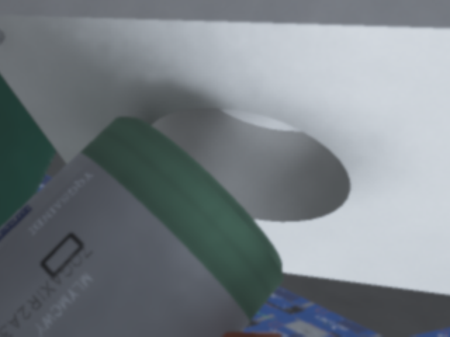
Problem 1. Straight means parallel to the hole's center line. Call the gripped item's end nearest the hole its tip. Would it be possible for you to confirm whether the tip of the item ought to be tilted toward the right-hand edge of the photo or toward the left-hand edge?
It ought to be tilted toward the left-hand edge.
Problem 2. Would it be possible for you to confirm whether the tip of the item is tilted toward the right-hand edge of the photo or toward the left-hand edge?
It is tilted toward the right-hand edge.
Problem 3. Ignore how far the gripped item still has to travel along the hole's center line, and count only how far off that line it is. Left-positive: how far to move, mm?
-7.7 mm
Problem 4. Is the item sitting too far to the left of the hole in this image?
Yes
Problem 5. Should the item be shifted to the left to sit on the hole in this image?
No
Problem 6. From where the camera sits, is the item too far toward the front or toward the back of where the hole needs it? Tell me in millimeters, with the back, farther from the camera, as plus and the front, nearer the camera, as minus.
-9.1 mm
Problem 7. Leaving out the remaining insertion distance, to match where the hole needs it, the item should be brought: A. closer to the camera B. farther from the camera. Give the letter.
B
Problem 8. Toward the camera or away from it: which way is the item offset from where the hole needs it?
Toward
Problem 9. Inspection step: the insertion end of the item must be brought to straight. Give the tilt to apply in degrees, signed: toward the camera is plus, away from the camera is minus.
-15°
